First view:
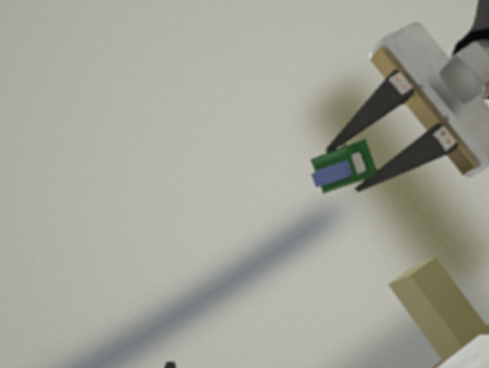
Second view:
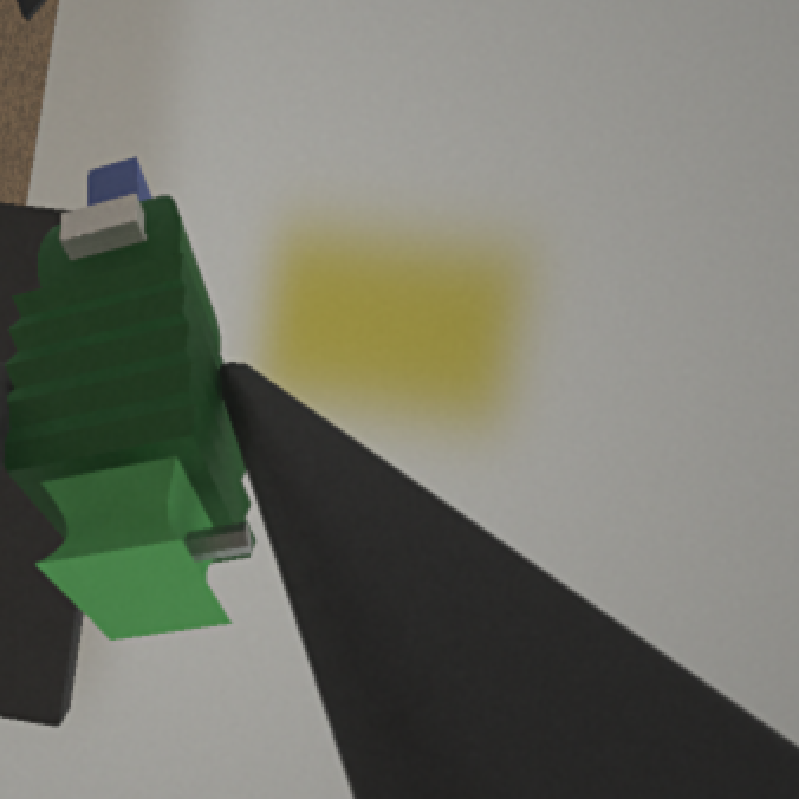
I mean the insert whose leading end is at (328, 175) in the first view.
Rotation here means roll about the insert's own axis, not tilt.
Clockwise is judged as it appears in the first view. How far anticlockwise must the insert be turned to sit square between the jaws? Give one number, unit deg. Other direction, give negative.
19
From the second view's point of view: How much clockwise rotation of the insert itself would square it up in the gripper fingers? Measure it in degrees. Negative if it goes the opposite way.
19
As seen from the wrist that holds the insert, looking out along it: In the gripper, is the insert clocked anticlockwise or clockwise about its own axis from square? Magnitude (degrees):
anticlockwise, 19°
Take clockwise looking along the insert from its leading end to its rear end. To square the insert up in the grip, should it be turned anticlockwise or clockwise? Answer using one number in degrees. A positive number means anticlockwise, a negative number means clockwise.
19
